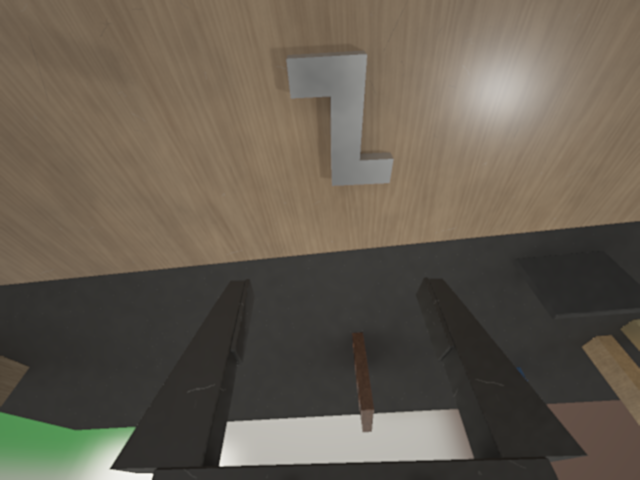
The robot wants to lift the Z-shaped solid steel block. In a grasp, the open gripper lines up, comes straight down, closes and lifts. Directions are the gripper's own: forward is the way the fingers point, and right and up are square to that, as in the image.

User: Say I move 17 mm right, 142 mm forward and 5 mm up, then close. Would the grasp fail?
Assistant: Yes.

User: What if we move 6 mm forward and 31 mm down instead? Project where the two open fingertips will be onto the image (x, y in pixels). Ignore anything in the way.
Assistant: (264, 312) and (399, 310)
